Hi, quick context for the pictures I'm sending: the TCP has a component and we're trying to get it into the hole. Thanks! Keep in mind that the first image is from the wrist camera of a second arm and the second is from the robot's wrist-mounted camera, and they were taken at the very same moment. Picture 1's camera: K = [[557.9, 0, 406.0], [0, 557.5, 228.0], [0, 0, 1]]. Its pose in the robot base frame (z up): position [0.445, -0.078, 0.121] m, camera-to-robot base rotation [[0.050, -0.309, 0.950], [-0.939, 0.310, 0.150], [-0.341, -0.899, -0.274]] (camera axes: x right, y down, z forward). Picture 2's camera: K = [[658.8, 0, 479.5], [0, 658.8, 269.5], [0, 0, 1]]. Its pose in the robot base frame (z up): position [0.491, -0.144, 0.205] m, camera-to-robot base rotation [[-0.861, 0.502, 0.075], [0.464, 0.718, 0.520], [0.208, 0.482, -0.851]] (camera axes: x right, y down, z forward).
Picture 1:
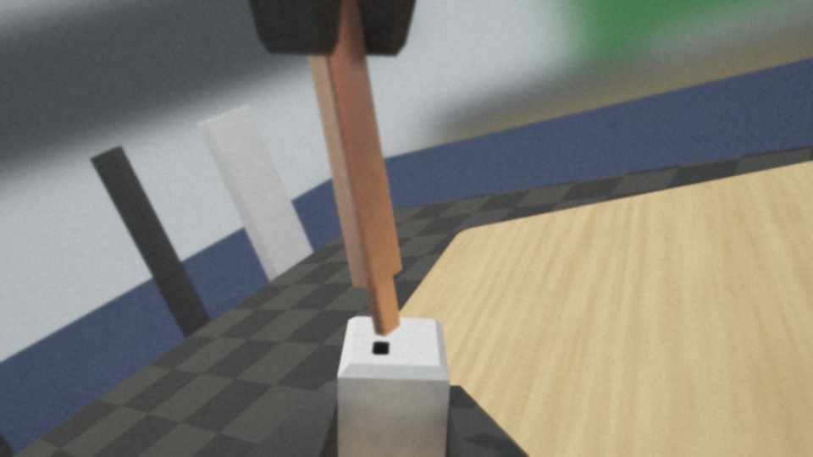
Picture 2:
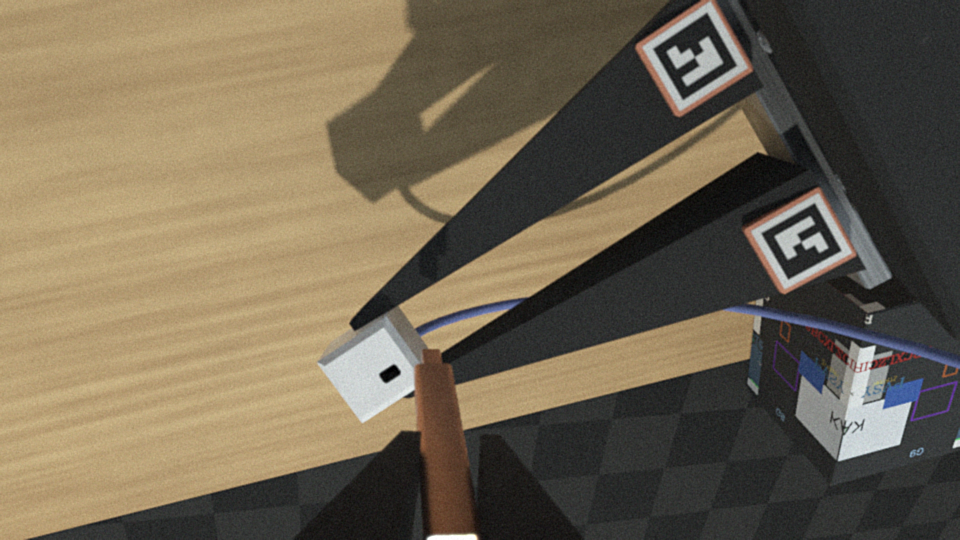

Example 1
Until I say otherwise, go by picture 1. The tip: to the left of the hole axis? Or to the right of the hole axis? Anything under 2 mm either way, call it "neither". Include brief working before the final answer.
Tip at (387, 329), hole at (380, 347)
Gap along the axis ≈ 11.3 mm
Pushed straight in, it lands at (386, 392)
Its miss has a component of 6.1 px to the right
Scale that way ≈ 5.77 px/mm
Offset = 6.1 / 5.77 = 1.1 mm
Answer: neither

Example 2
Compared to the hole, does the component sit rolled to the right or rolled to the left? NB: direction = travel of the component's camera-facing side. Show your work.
Across its tip, its midline runs from (381, 328) to (393, 331)
Matched to the hole, that would run from (380, 330) to (395, 328)
So it's rolled about 37° to the left
Answer: left

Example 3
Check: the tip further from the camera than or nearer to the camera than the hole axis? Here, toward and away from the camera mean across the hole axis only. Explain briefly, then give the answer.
Picture 1: tip at (387, 329), hole at (380, 347)
Picture 2: tip at (430, 353), hole at (390, 373)
Let g be the gap along the axis, d the offset away from picture 1's camera, and s the offset to the right in picture 1
s ≈ 1.1 mm
In picture 1 it looks 2.8 mm out along the axis: 0.86 g + 0.5 d = 2.8
In picture 2 it looks 7.3 mm across the axis (right is positive): -0.59 d - 0.81 s = 7.3
Solving: g = 11.3 mm, d = -13.9 mm
Answer: nearer

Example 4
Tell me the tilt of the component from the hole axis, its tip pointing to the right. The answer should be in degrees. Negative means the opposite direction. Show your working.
Tip at (387, 329)
30 mm back along its center line: (353, 139)
If it were straight, that would be at (392, 136)
The difference has a component of 39.6 px to the left
At about 7.22 px/mm, that's 39.6 / 7.22 = 5.5 mm
Its back end leans asin(5.5 / 30) = 11° that way, so its tip points to the right
Answer: 11
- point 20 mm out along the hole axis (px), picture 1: (383, 246)
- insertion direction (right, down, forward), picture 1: [-0.03, 0.95, 0.31]
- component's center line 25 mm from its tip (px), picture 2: (437, 410)
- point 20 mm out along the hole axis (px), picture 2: (379, 404)
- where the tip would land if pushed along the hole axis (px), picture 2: (433, 339)

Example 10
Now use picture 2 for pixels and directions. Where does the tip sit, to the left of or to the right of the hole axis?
right

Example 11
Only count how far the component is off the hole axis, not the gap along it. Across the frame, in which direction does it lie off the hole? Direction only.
right

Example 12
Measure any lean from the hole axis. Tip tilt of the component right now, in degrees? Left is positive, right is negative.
+8°

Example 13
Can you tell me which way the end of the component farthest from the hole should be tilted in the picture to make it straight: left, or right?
Left
